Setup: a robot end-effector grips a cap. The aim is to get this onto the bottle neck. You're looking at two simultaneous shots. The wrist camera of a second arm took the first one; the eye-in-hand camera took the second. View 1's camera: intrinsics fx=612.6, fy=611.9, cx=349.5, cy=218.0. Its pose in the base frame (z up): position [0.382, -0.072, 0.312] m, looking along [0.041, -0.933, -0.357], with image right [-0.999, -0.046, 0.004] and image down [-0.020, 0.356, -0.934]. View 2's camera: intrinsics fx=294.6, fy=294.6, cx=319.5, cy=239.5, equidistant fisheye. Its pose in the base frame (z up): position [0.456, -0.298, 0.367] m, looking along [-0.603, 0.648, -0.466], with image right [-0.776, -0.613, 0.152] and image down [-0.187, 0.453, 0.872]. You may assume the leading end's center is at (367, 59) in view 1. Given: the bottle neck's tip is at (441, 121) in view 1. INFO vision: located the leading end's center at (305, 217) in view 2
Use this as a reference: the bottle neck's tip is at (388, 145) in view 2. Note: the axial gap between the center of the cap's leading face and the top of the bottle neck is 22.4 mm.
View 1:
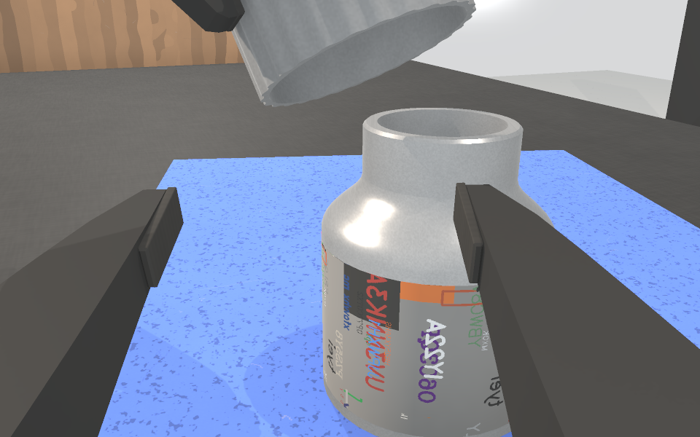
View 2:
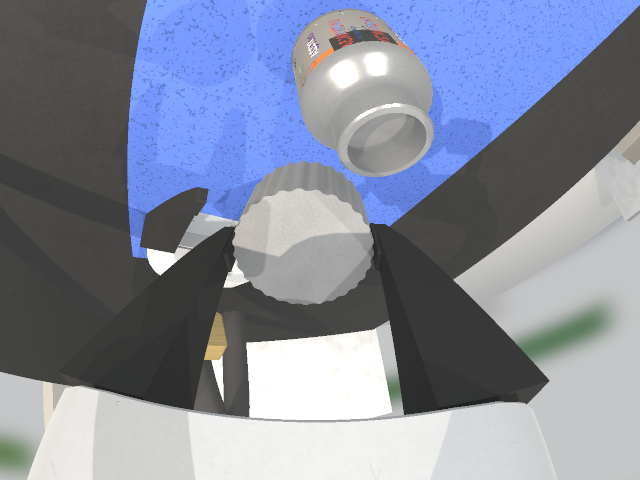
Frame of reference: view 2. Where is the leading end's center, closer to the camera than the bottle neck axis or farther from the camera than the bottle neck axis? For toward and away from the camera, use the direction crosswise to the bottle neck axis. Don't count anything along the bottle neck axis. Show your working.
View 2: leading end at (305, 217), bottle neck at (388, 145)
View 1: leading end at (367, 59), bottle neck at (441, 121)
Let g be the gap along the axis, d the offset away from view 2's camera, and s the offset to the right in view 2
s ≈ -44.4 mm
In view 2 it looks 14.8 mm out along the axis: 0.74 g + 0.65 d + 0.14 s = 14.8
In view 1 it looks 13.5 mm out along the axis: 0.98 g - 0.11 d + 0.17 s = 13.5
Solving: g = 22.3 mm, d = 7.0 mm
=> farther
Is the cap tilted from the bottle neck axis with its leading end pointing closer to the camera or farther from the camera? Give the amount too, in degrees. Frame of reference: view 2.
30° farther
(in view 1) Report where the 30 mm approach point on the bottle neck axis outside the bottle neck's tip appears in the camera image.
(448, 15)
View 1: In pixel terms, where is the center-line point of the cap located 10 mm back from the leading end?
(350, 18)
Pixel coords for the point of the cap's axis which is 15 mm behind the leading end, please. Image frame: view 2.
(304, 235)
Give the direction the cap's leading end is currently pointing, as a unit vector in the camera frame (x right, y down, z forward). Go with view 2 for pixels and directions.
[0.00, -0.55, 0.84]
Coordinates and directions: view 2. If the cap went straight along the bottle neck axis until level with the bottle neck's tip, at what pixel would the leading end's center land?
(300, 178)
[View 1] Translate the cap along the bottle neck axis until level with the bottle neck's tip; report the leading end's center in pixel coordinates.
(366, 154)
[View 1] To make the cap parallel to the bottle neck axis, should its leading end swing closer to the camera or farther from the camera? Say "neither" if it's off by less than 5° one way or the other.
farther
